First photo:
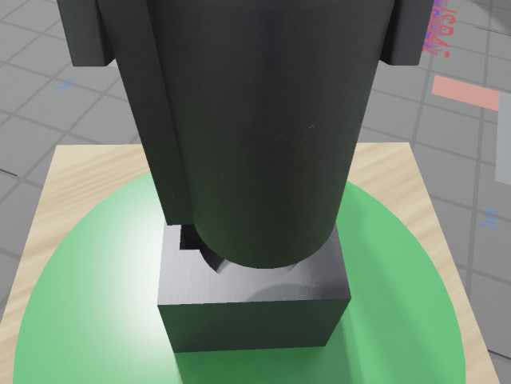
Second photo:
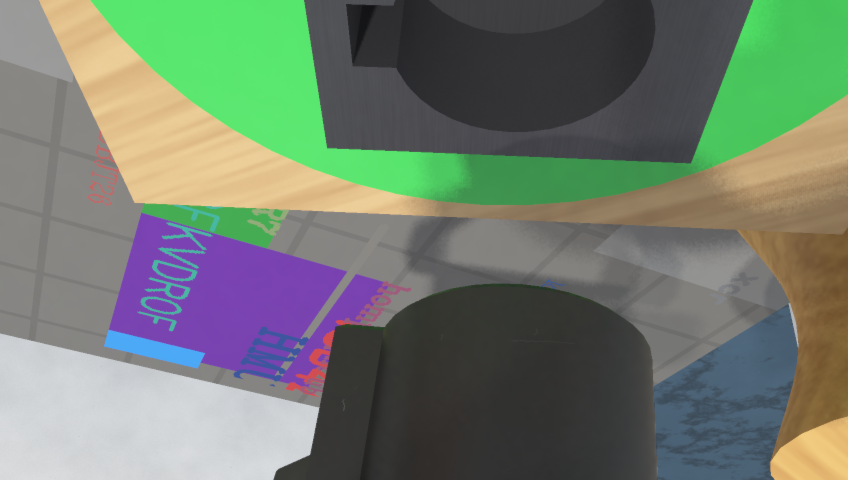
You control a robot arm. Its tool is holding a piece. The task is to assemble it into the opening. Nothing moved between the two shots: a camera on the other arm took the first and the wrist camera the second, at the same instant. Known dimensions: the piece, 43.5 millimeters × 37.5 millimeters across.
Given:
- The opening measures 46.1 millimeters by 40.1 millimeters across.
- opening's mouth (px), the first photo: (251, 233)
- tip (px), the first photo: (264, 206)
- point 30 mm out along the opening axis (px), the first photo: (255, 182)
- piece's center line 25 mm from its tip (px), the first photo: (265, 138)
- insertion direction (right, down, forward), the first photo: [-0.05, 0.61, 0.79]
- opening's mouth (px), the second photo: (519, 42)
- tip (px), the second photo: (513, 350)
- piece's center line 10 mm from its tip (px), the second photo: (510, 417)
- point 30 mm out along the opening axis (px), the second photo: (519, 197)
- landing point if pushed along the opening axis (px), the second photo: (514, 125)
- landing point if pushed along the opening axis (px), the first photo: (256, 279)

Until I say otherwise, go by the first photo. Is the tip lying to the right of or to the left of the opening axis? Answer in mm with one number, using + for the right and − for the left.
+3

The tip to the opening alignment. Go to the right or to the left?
left

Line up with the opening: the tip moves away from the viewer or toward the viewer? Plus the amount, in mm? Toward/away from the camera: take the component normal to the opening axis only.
18 mm away

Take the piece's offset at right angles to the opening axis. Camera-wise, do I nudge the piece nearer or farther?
farther

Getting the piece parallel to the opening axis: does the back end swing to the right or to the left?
right

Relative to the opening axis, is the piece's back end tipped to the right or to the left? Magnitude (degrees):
3° left

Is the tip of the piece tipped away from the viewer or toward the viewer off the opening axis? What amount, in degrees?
0°

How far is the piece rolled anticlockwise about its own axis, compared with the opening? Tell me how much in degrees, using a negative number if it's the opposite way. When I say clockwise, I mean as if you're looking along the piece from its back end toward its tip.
+1

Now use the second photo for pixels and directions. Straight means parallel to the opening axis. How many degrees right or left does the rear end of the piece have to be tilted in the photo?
3° right.

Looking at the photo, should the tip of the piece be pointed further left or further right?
It should be pointed further left.
